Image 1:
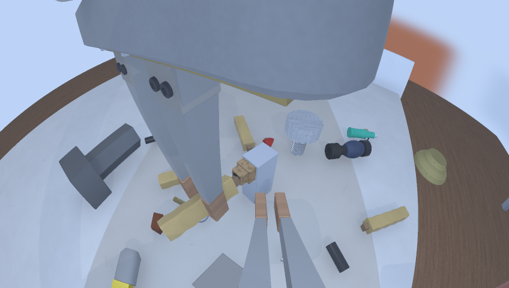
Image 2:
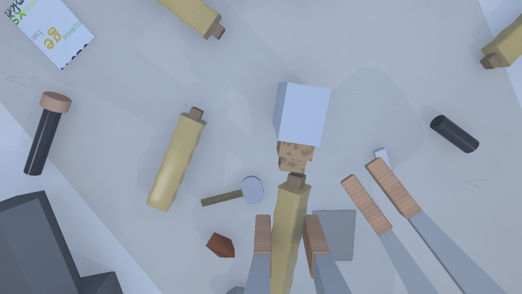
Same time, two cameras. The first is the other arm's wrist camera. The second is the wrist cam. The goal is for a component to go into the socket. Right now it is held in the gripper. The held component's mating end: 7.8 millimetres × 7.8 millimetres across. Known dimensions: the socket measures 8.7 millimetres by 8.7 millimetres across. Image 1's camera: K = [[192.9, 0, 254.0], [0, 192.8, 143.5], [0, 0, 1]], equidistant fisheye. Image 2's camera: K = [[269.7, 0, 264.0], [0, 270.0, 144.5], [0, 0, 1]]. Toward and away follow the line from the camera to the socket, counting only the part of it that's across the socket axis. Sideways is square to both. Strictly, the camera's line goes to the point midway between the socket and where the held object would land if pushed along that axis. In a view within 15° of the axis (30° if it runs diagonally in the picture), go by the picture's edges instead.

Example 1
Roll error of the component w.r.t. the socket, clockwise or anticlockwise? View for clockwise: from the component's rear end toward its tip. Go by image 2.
anticlockwise
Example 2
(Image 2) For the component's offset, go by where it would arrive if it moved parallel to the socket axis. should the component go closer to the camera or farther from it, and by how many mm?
farther from the camera, 1.9 mm
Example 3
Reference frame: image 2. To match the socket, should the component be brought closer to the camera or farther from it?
Farther
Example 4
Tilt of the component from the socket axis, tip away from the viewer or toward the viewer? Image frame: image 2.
toward
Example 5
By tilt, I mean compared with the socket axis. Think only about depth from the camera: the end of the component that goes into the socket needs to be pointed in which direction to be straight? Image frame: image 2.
Away from the camera
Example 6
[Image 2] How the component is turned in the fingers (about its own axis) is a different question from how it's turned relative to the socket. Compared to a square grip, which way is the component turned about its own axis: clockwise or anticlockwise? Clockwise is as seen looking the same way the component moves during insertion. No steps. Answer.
anticlockwise
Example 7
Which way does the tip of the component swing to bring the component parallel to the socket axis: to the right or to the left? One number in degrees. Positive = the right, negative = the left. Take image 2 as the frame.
1
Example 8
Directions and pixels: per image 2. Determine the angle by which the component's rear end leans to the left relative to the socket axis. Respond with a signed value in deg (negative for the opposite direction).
-1
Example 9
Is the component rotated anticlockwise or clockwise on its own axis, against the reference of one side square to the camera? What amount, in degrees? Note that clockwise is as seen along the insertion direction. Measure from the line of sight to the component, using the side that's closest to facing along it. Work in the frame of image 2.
Can't tell exactly from this view: probably between 13° anticlockwise and 45° anticlockwise. A closer look or another angle would help.
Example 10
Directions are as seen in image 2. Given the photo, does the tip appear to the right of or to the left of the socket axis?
right
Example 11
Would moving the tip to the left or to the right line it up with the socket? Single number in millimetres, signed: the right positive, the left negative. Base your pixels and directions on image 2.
-4.1
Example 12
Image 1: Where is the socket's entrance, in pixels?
(236, 177)
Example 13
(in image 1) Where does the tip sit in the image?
(237, 179)
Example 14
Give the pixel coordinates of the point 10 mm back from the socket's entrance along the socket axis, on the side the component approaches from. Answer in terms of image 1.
(227, 183)
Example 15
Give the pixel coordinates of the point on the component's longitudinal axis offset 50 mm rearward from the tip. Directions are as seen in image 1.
(189, 213)
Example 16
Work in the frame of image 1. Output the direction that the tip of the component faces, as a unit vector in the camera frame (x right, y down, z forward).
[0.71, -0.47, 0.53]
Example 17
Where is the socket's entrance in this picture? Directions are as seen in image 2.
(290, 168)
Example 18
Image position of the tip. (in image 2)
(297, 174)
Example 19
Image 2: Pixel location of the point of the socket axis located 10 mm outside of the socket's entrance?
(287, 186)
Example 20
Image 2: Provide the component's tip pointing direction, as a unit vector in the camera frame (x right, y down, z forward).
[0.14, -0.96, -0.25]
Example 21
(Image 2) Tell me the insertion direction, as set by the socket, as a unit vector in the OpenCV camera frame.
[0.16, -0.96, -0.22]
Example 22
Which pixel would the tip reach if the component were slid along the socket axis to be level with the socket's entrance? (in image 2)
(298, 171)
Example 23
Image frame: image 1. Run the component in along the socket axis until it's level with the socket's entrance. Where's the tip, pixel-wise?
(239, 178)
